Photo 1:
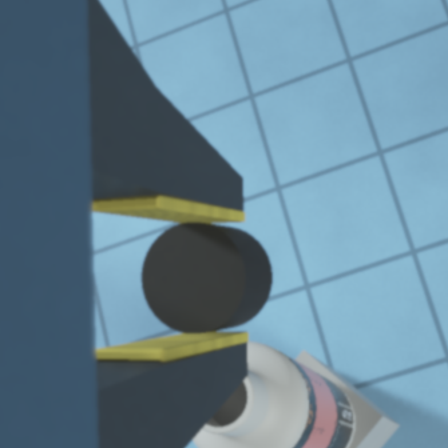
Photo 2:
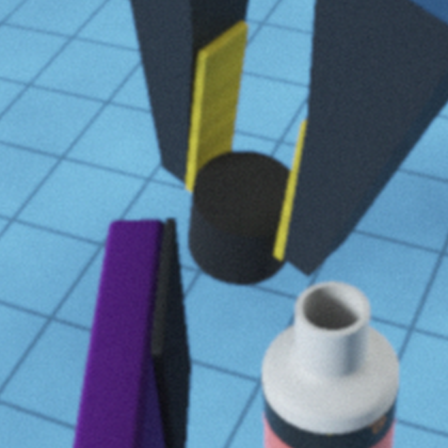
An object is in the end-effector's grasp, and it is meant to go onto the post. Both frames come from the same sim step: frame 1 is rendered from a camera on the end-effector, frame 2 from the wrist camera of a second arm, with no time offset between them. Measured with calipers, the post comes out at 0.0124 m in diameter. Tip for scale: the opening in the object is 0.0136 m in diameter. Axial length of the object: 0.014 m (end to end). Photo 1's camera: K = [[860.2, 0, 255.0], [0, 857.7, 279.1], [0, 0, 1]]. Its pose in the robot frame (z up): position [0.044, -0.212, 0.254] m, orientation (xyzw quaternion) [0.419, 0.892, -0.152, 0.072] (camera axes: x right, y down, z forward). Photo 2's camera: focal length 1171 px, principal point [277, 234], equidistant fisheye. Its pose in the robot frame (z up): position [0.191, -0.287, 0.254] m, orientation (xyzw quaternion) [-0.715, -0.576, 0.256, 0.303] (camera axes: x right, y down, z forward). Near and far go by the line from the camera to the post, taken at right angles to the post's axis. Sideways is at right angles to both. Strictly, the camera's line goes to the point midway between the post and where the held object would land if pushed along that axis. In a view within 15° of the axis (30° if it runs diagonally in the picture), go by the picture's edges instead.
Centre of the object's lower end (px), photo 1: [224, 277]
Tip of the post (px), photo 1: [219, 397]
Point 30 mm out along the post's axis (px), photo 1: [154, 379]
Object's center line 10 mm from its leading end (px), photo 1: [202, 277]
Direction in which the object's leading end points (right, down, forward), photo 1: [0.32, -0.01, 0.95]
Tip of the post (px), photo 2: [332, 307]
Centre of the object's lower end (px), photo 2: [239, 243]
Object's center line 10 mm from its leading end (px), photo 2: [244, 208]
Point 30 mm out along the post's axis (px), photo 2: [335, 167]
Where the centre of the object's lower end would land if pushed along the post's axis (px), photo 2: [239, 252]
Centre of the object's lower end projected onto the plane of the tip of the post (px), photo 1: [227, 279]
